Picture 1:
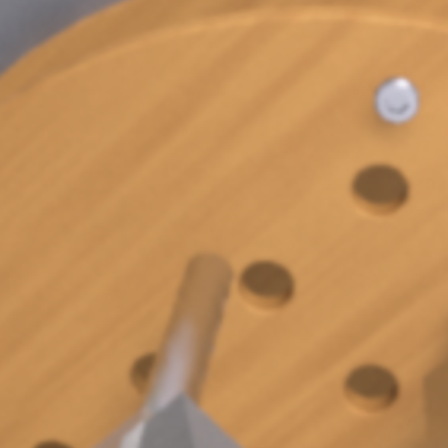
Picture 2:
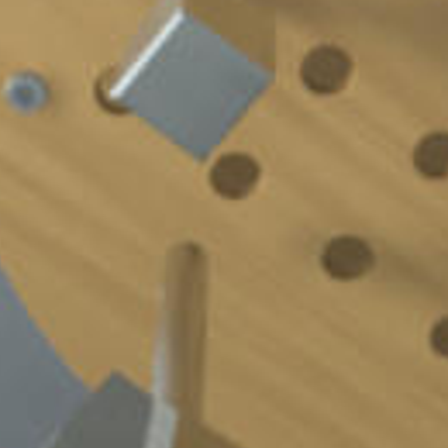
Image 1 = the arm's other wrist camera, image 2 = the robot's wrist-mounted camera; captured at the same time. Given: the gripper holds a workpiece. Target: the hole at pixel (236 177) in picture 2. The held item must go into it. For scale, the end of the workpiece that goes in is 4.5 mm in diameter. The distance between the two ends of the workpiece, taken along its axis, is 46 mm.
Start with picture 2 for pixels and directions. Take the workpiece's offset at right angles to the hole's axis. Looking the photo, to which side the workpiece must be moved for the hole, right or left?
Right

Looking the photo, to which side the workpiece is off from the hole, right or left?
Left

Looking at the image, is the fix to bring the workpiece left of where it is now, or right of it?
The fix is to bring it right.

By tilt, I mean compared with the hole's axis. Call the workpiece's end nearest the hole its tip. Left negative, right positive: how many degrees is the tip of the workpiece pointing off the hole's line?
-3°

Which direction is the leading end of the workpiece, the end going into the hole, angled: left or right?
left

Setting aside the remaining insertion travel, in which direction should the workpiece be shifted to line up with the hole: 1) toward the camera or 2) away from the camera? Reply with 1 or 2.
1

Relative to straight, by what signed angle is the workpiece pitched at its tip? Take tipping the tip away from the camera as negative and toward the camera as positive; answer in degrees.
+2°

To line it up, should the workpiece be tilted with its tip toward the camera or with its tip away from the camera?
Tilt it 2° with its tip away from the camera.
